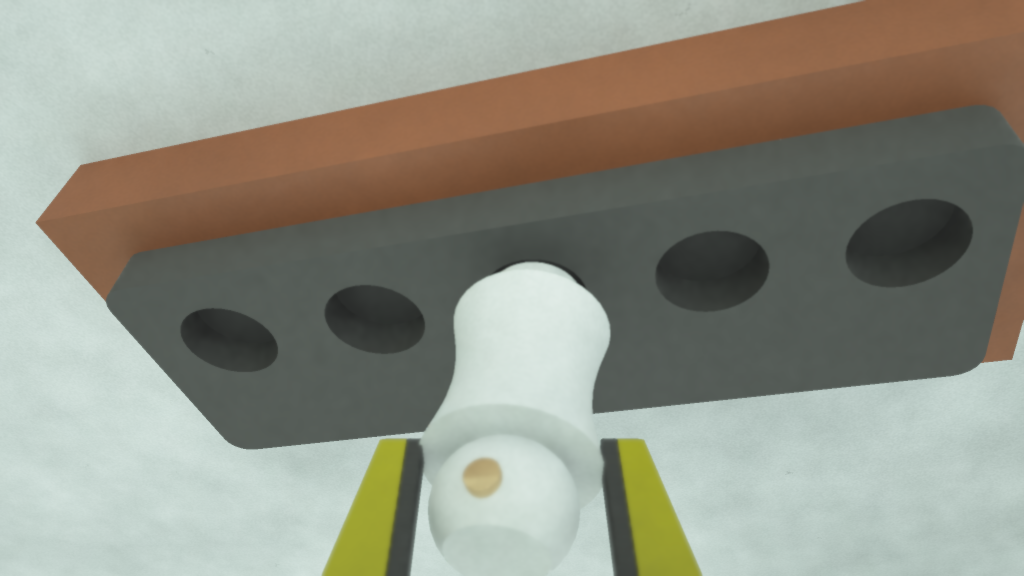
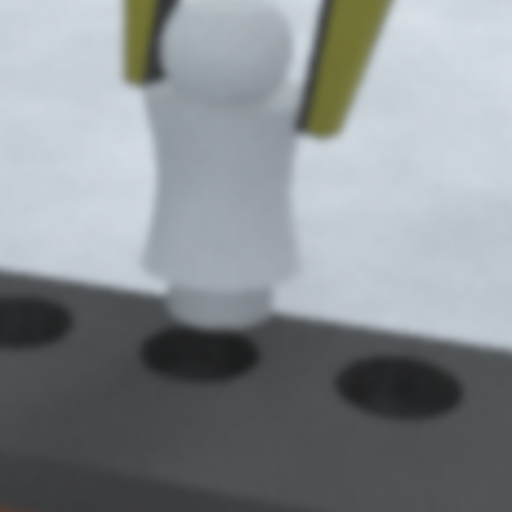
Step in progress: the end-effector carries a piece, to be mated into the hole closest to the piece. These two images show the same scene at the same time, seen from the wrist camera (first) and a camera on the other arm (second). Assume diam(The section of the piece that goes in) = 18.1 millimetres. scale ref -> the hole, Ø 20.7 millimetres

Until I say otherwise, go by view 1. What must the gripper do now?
Swing the piece's tail end 4 degrees right and 5 degrees away from the camera, pivoting on its tip. Shift the piece 6 mm away from the camera. Then slide it straight in.
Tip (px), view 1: (535,299)
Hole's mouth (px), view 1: (534,298)
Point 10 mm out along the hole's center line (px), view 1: (532,336)
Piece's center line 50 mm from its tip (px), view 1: (499,540)
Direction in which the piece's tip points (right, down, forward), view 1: [0.12, -0.64, 0.76]
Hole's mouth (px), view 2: (199,353)
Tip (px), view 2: (219,308)
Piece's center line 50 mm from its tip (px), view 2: (228,18)
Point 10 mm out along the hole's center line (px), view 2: (201,301)
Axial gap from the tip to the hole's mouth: 6 mm
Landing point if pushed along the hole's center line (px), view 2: (218,339)
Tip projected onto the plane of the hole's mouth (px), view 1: (537,276)
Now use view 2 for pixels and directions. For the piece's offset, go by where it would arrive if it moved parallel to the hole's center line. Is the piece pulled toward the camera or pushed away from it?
pushed
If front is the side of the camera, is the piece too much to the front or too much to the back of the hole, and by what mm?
Too much to the back, 5 mm.
